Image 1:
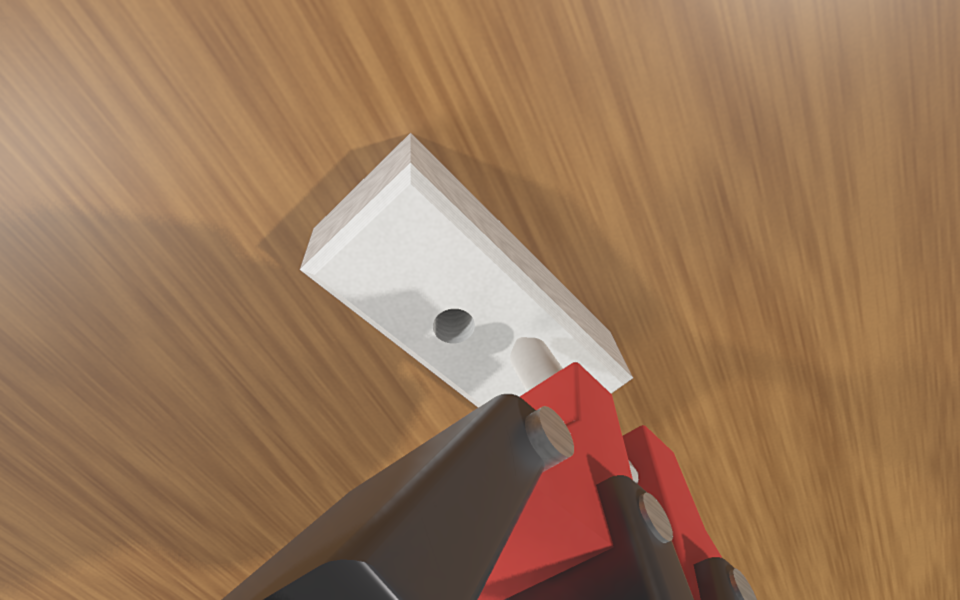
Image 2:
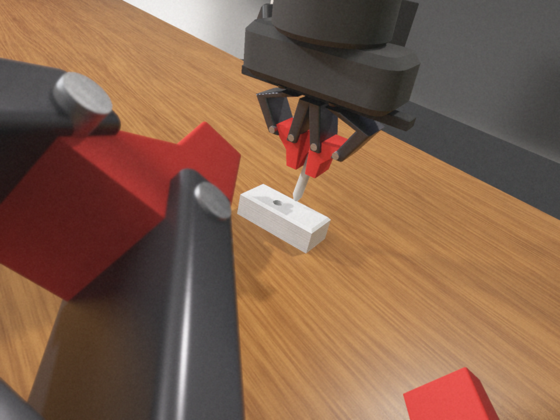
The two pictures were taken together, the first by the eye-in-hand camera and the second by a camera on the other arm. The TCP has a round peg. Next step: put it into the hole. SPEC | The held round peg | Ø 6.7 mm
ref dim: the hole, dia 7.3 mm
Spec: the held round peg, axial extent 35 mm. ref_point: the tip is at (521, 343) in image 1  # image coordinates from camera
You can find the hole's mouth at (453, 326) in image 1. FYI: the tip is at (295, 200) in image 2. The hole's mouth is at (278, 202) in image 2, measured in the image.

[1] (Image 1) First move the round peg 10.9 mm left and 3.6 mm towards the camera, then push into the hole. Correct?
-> Not yet. Tilt the round peg's back end 10° left and 4° away from the camera, pivoting on its tip. Then make that move, and guide it straight in.
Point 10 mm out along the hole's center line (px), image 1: (457, 361)
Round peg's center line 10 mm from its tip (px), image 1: (541, 374)
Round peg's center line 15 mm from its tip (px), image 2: (302, 180)
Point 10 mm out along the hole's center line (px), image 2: (280, 190)
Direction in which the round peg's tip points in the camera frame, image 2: [-0.32, 0.87, 0.37]
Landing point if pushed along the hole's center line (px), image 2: (294, 205)
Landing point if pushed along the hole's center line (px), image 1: (518, 331)
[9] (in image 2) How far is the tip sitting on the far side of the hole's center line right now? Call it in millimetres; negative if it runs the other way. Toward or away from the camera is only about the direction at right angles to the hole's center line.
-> 2.1
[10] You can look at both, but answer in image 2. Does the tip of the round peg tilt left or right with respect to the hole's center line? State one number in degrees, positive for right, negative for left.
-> -7
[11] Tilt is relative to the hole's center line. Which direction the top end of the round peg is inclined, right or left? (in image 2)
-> It is inclined to the right.
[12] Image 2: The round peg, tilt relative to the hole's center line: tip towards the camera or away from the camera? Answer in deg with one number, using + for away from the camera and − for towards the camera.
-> -8
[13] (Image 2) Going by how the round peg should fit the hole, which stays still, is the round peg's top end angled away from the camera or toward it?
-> The top end is angled 8 degrees away from the camera.
